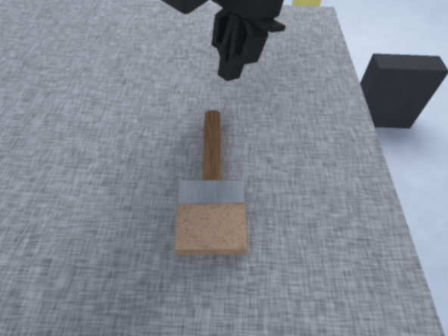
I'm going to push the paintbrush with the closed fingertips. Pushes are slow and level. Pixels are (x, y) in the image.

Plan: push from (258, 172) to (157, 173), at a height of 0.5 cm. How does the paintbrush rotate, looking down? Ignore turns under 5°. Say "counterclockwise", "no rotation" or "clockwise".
counterclockwise
